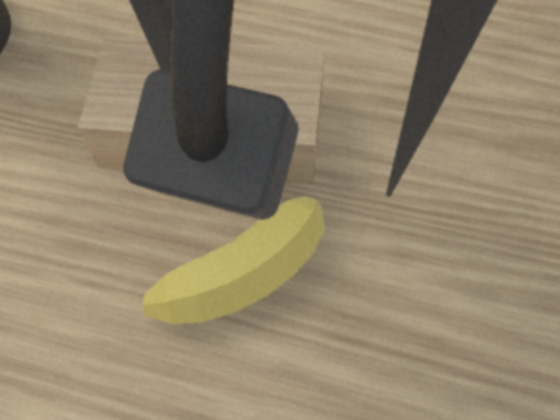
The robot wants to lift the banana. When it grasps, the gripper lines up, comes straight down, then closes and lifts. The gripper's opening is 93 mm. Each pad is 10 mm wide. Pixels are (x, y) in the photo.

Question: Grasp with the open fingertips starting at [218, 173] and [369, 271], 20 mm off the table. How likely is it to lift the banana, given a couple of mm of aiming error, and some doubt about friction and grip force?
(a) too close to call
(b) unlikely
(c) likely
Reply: a
